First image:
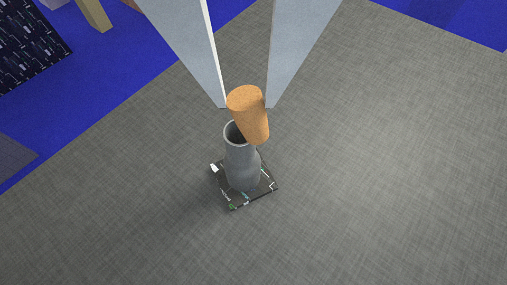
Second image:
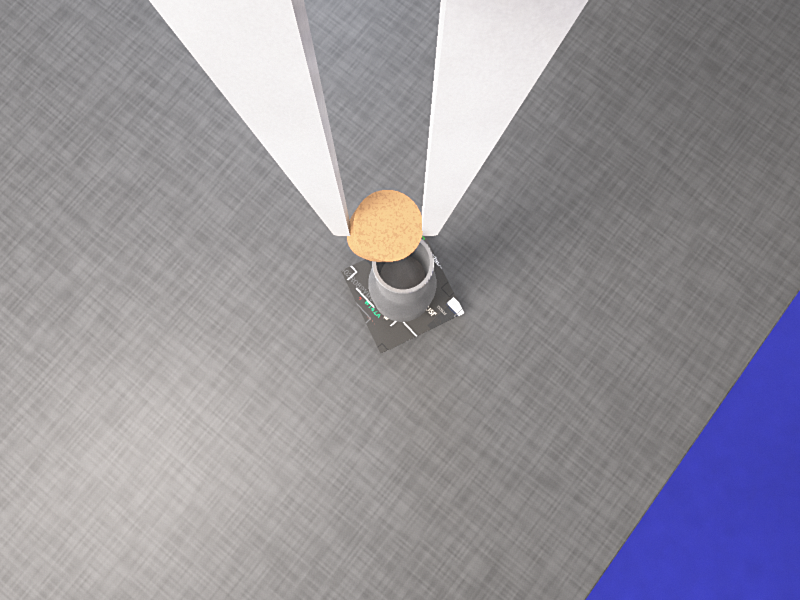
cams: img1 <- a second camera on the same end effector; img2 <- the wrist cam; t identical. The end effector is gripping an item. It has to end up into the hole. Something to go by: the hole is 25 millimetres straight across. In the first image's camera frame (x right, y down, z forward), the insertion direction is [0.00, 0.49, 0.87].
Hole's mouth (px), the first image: (239, 131)
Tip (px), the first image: (257, 135)
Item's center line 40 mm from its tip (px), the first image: (244, 98)
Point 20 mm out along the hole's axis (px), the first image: (238, 118)
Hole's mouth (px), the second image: (403, 262)
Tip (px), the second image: (368, 236)
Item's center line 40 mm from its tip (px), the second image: (388, 226)
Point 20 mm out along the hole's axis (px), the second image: (403, 253)
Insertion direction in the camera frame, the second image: [0.00, 0.11, 0.99]
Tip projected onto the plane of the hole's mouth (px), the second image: (370, 242)
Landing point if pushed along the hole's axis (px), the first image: (257, 141)

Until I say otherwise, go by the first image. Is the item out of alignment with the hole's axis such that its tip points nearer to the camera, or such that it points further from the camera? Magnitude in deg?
Nearer, 9 deg

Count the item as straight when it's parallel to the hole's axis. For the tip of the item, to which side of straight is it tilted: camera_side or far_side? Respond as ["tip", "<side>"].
["tip", "camera_side"]

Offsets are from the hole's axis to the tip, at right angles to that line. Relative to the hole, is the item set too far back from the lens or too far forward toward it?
Too far forward toward the lens, 10.4 mm.

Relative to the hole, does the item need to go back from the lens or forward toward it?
Back from the lens, 10.4 mm.

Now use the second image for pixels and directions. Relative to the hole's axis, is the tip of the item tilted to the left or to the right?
Left

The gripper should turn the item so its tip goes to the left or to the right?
So the tip goes to the right.
